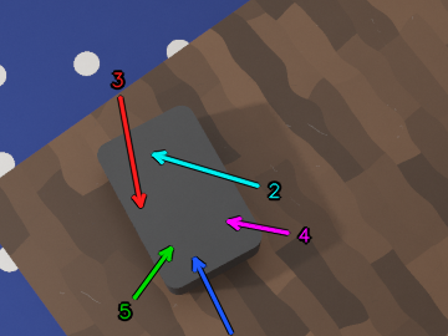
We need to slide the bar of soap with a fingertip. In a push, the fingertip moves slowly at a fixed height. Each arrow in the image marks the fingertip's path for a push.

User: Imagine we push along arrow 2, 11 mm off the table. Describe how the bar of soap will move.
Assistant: It slides, and turns counterclockwise by about 30° (seen from above).

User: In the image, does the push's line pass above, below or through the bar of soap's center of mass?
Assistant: Above it

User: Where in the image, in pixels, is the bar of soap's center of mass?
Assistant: [180, 200]
